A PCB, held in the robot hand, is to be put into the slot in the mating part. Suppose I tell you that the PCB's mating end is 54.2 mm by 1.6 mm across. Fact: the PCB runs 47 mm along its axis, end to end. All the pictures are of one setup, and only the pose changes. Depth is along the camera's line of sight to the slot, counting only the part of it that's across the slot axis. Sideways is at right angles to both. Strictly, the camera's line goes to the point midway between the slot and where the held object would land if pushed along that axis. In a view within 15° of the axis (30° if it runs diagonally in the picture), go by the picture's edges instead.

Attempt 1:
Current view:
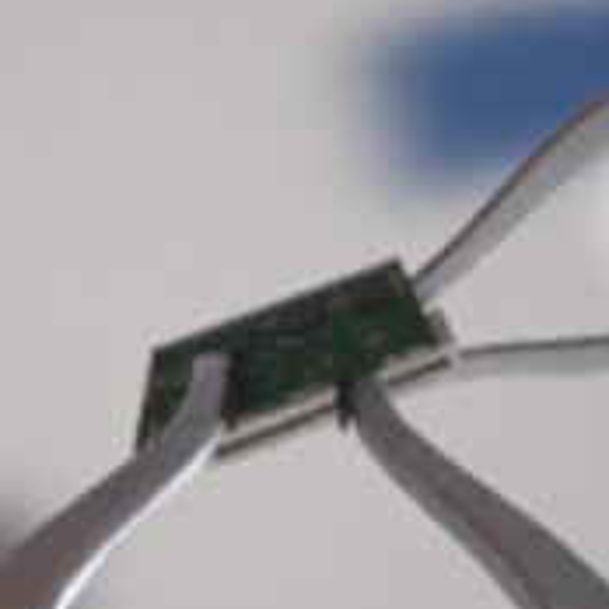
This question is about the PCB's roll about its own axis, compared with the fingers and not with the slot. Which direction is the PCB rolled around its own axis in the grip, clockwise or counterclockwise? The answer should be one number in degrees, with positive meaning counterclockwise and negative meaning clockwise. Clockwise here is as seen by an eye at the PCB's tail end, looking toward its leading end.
21

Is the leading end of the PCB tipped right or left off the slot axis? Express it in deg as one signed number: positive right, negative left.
-1

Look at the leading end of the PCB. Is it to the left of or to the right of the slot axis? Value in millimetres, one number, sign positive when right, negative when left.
-9.5

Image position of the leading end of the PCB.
(274, 305)

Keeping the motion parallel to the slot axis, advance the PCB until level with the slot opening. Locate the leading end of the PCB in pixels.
(274, 304)

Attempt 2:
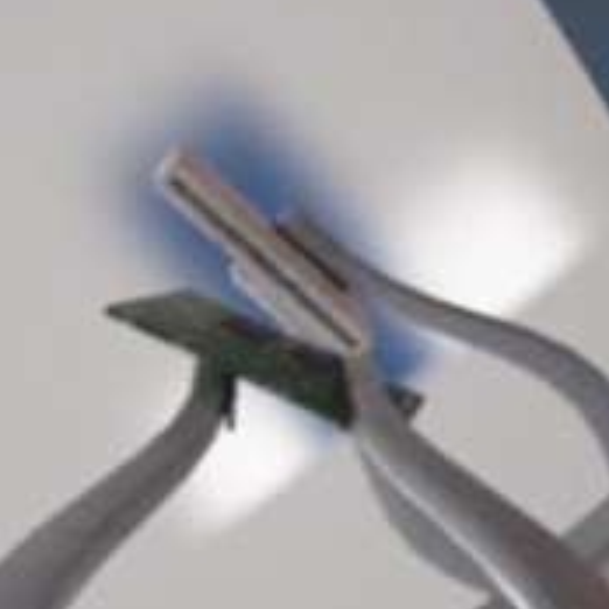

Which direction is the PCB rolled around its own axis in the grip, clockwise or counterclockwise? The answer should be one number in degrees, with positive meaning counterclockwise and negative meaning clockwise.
-23

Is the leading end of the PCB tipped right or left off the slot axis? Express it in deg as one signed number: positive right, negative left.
13

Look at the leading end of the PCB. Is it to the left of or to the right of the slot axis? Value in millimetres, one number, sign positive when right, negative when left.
7.3

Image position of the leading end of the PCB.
(305, 343)

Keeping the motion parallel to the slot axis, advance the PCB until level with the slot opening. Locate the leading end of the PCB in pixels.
(303, 317)

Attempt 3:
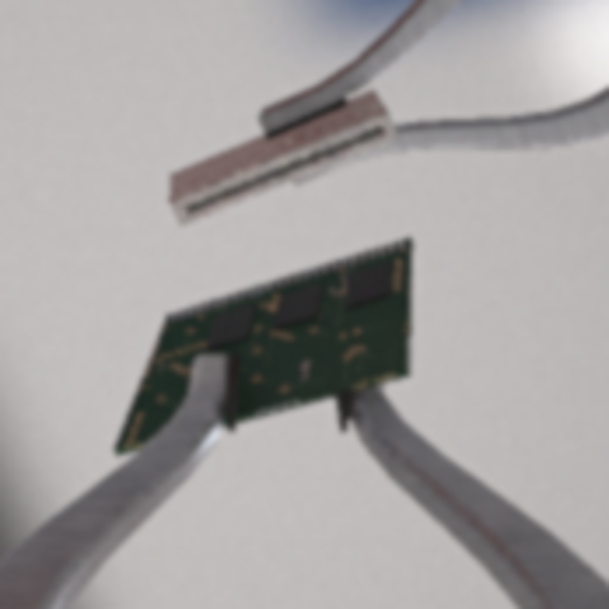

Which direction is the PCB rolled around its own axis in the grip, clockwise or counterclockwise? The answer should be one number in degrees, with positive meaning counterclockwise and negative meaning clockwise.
23

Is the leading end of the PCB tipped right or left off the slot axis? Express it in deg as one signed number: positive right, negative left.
12

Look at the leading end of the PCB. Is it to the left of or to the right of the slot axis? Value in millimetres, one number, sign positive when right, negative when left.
-4.8

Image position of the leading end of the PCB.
(286, 279)

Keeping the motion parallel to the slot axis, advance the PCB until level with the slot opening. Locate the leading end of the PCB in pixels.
(265, 177)

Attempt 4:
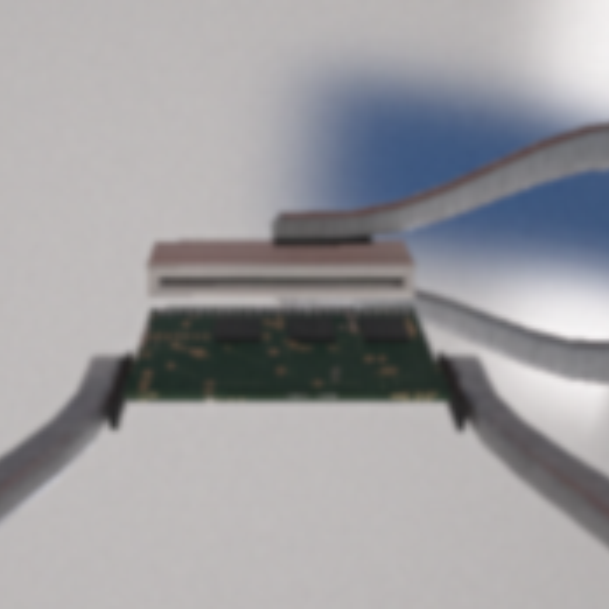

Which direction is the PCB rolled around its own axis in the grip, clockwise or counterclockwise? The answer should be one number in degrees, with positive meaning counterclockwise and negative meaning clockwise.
0

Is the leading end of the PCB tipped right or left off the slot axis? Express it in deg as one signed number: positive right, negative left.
0

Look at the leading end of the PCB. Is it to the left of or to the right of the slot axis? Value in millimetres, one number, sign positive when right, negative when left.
0.0

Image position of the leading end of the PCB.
(282, 310)

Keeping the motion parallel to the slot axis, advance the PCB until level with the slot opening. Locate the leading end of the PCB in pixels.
(281, 281)

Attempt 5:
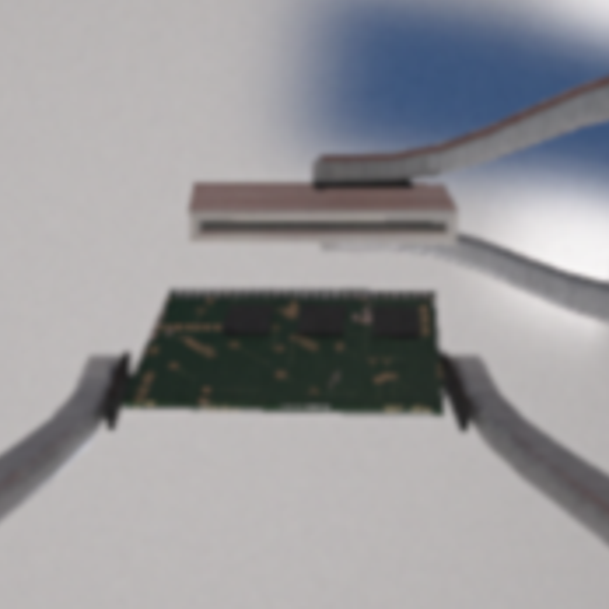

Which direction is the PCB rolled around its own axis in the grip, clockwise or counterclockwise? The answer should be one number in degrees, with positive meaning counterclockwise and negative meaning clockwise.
2

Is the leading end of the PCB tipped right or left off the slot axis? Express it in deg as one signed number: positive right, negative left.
6

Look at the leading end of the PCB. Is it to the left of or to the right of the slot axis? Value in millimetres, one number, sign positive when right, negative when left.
-6.5

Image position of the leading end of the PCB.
(301, 292)

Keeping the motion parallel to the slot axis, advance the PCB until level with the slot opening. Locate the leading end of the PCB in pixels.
(298, 252)

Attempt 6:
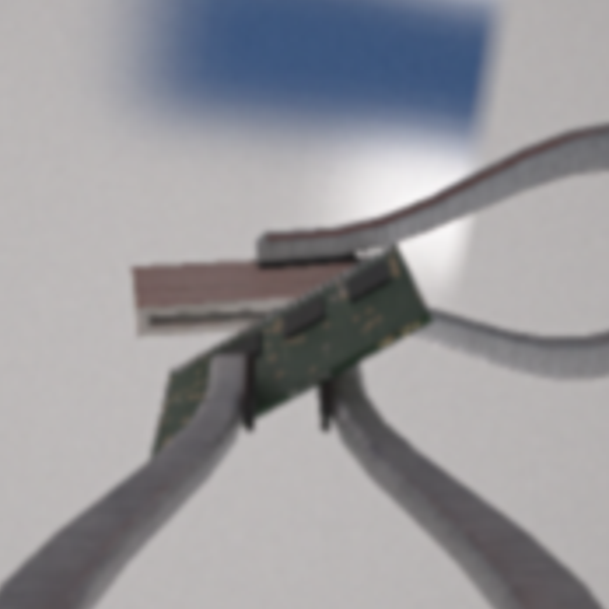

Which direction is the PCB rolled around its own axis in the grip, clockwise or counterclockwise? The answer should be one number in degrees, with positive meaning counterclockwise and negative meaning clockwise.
31

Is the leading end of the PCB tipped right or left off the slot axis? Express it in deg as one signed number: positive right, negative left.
6

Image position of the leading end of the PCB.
(283, 310)

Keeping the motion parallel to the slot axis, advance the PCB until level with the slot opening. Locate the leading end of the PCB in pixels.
(276, 292)

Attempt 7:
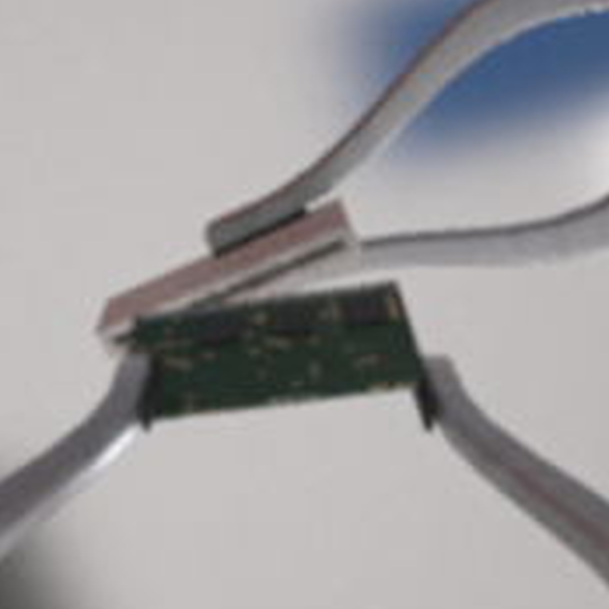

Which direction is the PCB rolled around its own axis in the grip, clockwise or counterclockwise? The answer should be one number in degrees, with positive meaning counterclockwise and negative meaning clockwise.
8

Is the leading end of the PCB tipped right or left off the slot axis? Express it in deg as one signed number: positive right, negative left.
0

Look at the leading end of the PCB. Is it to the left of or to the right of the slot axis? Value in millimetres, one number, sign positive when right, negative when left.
8.1

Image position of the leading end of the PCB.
(265, 300)

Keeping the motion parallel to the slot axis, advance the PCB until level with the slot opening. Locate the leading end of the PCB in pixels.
(264, 282)

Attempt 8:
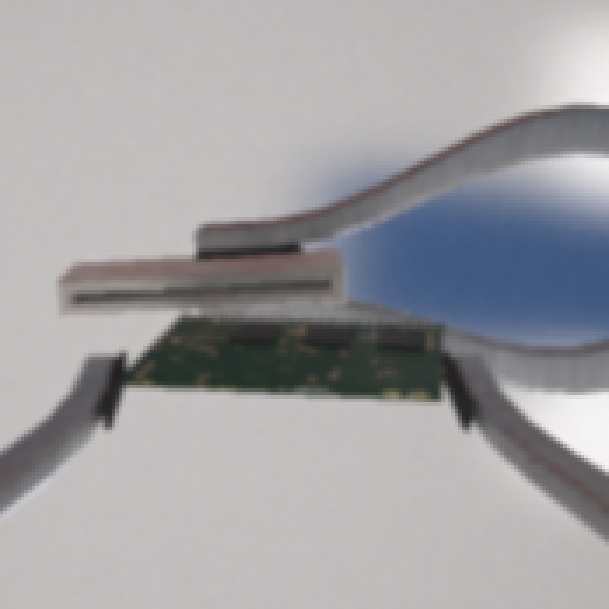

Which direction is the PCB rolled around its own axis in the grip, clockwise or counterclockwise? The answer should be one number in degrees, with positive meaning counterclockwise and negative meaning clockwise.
0

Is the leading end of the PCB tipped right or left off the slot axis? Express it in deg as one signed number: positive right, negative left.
9

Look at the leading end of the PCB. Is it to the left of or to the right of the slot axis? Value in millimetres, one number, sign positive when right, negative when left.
23.1

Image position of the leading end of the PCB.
(311, 321)

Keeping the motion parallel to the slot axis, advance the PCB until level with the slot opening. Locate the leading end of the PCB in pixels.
(310, 317)
